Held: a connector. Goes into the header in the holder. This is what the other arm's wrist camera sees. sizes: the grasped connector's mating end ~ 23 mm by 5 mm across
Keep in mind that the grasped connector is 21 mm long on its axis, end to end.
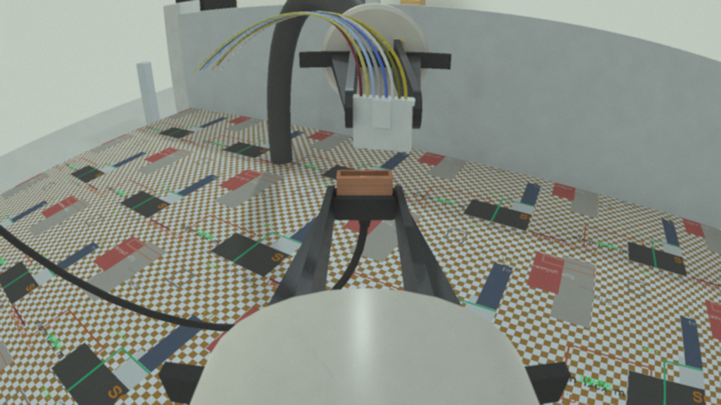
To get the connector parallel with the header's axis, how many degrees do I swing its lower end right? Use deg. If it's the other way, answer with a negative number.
0
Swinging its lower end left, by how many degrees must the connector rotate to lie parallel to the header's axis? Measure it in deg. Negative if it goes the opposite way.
0
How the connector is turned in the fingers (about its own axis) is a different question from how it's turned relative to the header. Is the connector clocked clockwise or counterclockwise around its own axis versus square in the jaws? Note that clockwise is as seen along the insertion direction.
clockwise
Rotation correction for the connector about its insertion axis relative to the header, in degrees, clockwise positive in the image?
-11
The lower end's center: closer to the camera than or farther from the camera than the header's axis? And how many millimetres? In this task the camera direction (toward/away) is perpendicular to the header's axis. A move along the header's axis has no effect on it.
22.6 mm closer
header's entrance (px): (364, 173)
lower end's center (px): (382, 148)
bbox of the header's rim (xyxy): [340, 171, 389, 175]
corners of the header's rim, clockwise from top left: (340, 171), (388, 171), (389, 175), (340, 175)
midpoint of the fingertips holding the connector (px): (383, 113)
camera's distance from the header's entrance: 19.4 cm
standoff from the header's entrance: 22.4 mm
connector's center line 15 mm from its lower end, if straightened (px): (383, 112)
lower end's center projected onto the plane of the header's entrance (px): (381, 196)
